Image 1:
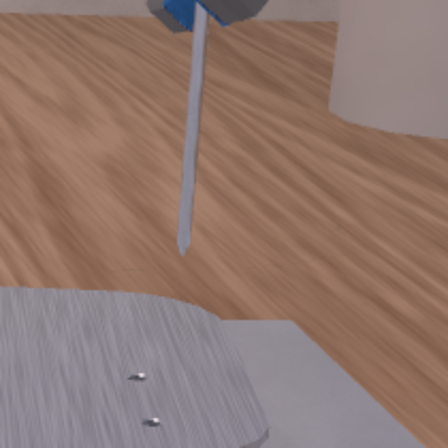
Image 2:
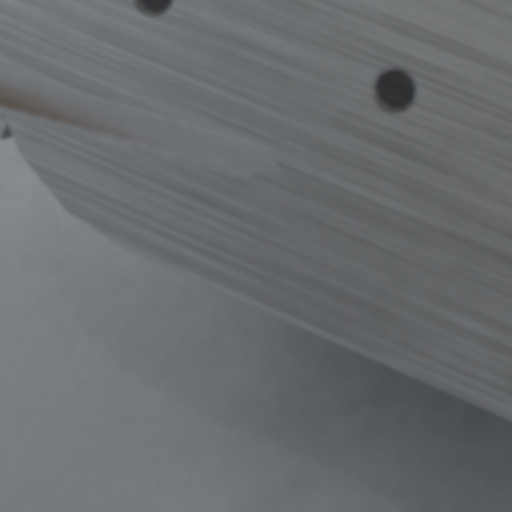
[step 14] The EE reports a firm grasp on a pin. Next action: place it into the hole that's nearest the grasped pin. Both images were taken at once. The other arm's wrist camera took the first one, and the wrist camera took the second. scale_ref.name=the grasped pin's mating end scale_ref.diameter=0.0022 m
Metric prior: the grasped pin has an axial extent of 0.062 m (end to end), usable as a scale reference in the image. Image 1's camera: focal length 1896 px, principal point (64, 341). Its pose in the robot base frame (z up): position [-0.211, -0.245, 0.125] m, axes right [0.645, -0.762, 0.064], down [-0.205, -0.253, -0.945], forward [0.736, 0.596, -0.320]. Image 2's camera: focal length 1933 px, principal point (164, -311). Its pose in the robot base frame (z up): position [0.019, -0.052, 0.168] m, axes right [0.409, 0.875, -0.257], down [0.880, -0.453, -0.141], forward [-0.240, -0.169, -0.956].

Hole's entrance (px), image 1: (137, 377)
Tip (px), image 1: (182, 255)
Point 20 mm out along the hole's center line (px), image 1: (147, 256)
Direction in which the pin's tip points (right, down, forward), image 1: [-0.01, 0.69, 0.73]
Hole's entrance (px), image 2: (394, 89)
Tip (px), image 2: (278, 168)
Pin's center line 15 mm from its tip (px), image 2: (128, 125)
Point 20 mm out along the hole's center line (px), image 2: (349, 107)
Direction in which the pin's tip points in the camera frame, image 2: [0.62, 0.34, 0.70]
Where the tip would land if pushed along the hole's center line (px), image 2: (335, 140)
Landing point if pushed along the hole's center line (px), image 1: (171, 384)
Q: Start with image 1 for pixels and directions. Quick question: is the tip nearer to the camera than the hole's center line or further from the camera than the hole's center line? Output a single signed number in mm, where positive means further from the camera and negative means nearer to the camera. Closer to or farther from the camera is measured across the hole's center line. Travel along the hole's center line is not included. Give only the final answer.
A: -2.1
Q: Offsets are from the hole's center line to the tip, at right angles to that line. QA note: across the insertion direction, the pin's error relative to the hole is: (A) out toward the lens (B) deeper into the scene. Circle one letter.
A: A
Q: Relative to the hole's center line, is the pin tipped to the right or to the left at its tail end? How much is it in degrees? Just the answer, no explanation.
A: 0 degrees
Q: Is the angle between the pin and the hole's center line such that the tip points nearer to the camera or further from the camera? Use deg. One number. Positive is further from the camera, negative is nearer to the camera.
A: 28
